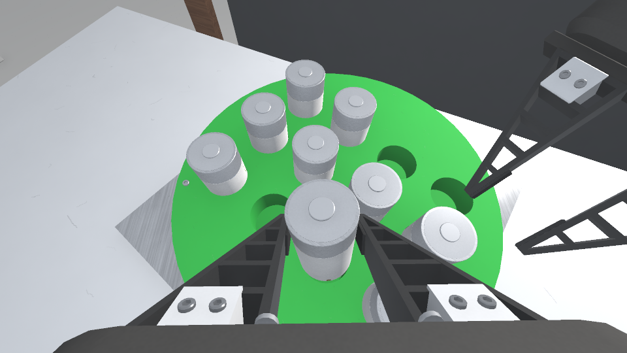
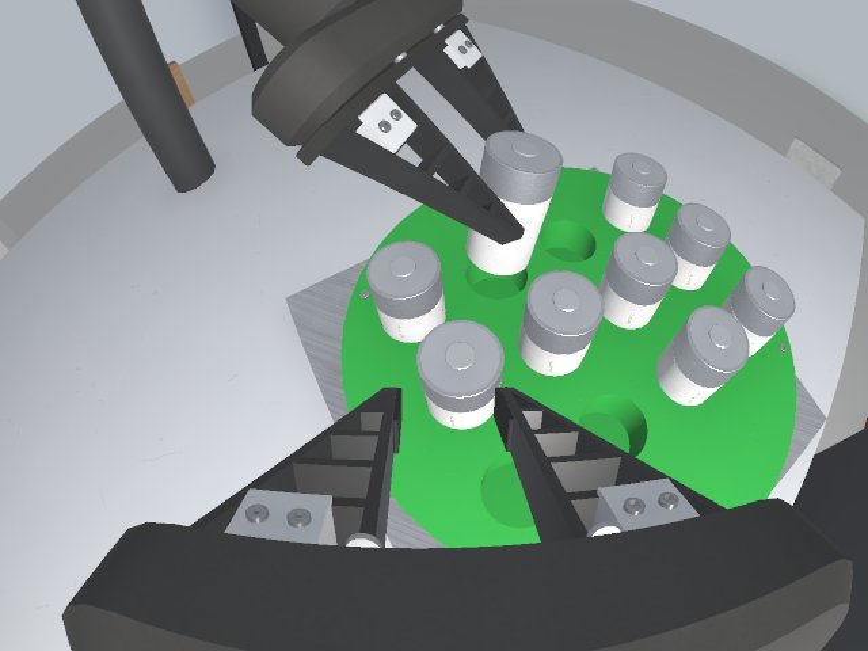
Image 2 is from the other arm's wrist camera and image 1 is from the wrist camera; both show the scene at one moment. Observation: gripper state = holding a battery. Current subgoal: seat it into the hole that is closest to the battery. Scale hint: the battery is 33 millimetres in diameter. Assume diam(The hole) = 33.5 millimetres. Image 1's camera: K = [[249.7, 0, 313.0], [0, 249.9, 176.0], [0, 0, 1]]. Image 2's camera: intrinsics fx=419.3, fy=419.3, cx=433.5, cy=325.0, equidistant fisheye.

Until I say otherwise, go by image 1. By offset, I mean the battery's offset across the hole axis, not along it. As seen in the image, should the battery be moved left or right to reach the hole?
Right
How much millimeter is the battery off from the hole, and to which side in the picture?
1.6 mm to the left
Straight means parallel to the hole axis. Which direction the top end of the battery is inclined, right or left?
It is inclined to the left.
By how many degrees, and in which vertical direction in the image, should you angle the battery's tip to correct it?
7.3° up
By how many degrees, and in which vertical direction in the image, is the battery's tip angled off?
7.3° down
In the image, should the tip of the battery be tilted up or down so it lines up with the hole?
up
